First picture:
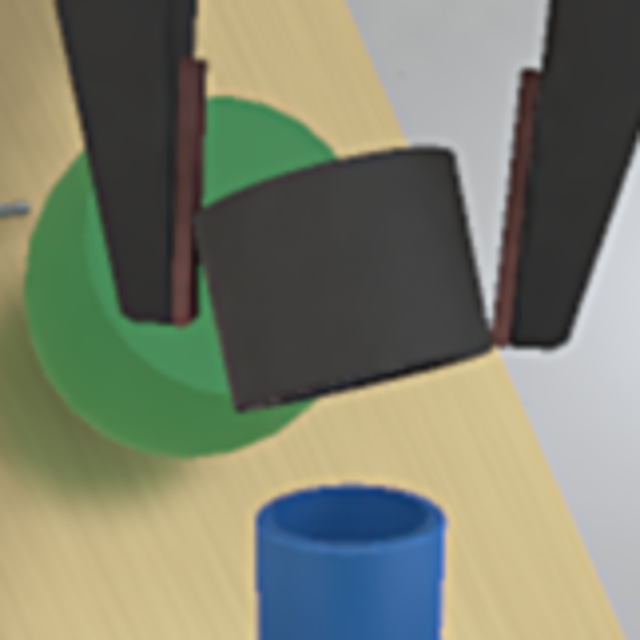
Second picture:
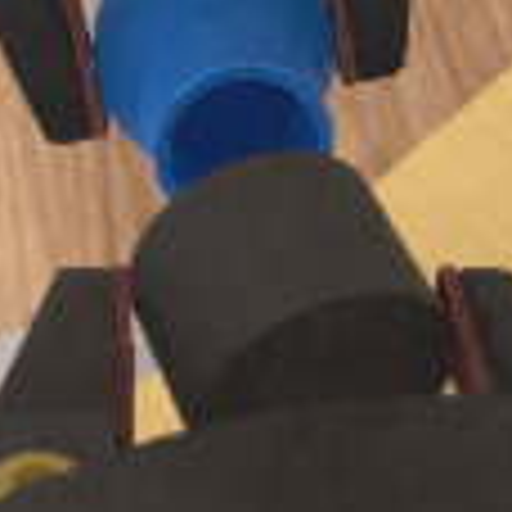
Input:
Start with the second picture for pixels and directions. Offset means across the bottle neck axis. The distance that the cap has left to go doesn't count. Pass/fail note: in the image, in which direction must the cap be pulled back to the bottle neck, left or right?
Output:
Right
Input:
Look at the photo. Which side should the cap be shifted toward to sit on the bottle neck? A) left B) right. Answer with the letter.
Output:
B
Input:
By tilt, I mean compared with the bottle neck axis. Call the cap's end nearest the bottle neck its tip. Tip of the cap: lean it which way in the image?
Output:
Right
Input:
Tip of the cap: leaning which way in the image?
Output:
Left
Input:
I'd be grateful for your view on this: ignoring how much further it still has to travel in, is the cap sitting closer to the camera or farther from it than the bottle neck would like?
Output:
farther
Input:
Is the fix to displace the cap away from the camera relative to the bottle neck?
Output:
No
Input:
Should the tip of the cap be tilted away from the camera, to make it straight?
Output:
Yes
